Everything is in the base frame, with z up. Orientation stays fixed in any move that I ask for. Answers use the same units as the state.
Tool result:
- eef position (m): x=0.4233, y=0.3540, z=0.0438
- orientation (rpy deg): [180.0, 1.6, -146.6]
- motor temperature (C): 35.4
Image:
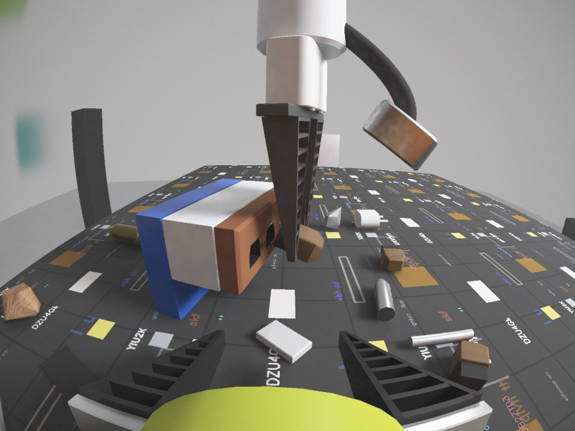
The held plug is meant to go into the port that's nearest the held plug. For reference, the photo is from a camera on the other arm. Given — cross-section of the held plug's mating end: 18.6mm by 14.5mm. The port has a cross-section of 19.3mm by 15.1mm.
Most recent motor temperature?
35.4 C
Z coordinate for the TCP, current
0.0438
